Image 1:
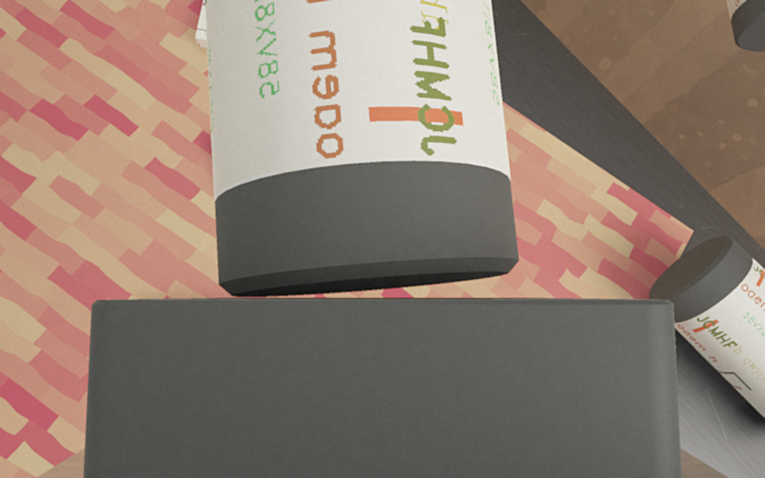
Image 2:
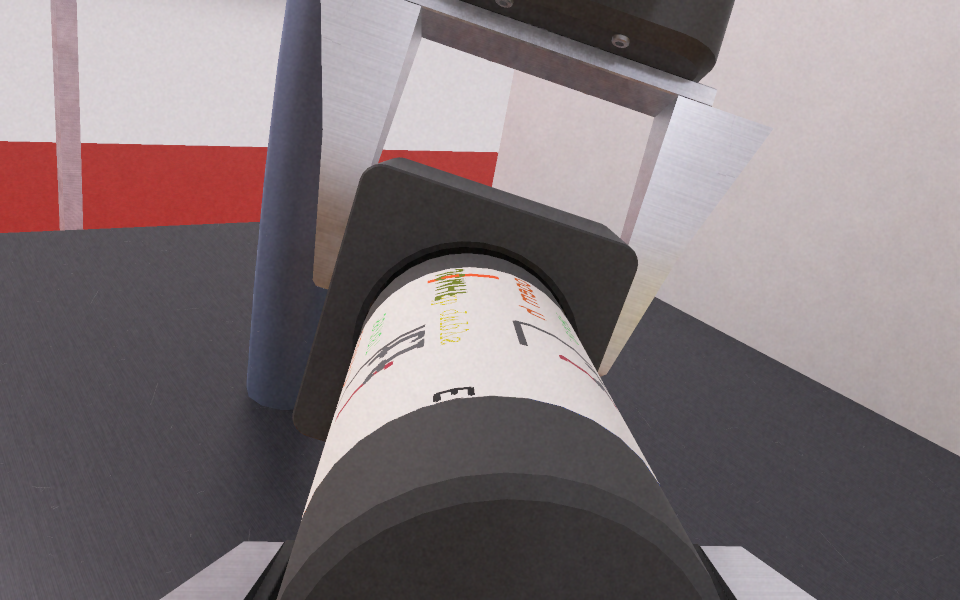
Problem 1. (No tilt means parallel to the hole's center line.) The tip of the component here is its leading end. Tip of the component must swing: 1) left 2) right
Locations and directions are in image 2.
2
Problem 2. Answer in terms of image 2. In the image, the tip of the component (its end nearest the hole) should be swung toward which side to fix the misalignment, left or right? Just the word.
right
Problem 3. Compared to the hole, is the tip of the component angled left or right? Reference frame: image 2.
Left.
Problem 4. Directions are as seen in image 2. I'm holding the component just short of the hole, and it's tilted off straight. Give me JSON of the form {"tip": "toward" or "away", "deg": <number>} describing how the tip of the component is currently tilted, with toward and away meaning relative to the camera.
{"tip": "toward", "deg": 2.5}
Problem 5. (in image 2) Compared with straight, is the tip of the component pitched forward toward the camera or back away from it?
The tip is pitched forward toward the camera.
